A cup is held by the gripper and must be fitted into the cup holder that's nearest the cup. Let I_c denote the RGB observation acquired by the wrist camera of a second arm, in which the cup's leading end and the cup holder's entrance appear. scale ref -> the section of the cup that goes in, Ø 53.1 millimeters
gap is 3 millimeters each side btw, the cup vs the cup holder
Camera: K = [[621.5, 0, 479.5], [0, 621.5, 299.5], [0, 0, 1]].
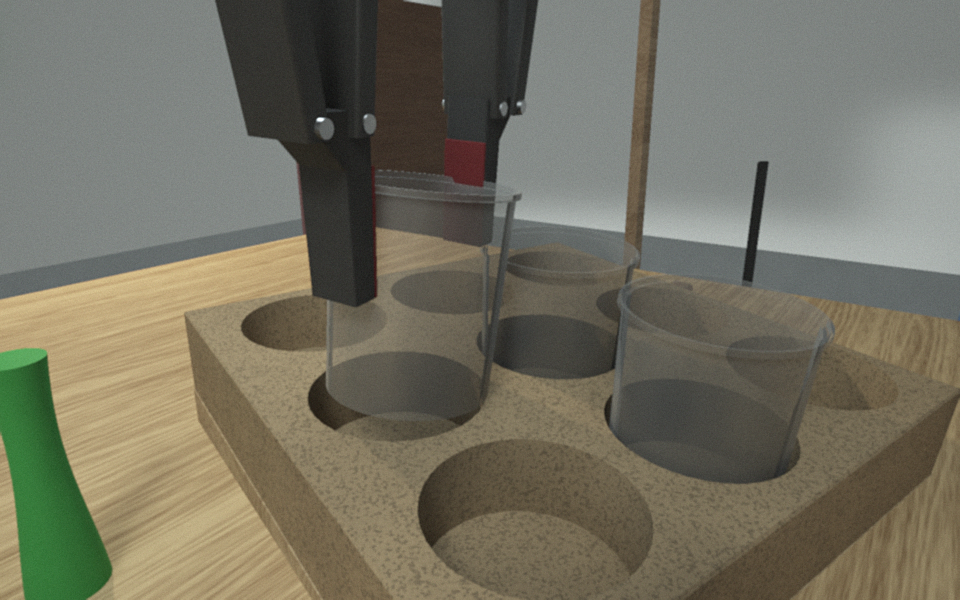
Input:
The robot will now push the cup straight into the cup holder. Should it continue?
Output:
Not yet. Swing the cup's tail end 4.4 deg to the left and 5.8 deg toward the viewer, pivoting on its leading end. Move the cup 3 mm to the left and 2 mm away from the viewer. Then guide it straight in.
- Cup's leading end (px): x=408, y=384
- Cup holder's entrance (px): x=398, y=390
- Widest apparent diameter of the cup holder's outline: 179 px
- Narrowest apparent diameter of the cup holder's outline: 89 px
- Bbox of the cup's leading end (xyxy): [326, 355, 487, 421]
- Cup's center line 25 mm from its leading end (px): x=414, y=312
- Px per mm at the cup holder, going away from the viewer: 1.5
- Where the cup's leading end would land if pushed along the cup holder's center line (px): x=408, y=393
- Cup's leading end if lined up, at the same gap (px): x=398, y=381
